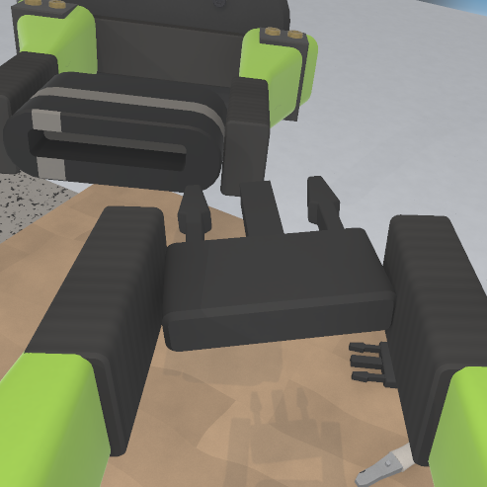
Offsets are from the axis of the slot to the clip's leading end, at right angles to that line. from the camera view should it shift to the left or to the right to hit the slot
to the left
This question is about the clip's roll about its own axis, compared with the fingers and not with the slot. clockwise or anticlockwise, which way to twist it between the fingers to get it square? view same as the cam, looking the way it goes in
clockwise
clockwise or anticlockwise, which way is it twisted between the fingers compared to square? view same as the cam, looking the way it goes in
anticlockwise
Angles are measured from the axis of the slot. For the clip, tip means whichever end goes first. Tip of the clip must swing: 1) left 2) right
2
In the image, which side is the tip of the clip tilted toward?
Left
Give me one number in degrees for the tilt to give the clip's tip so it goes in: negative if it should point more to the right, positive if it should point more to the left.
-6°
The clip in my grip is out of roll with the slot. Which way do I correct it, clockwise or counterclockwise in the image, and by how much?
Clockwise, by 8°.
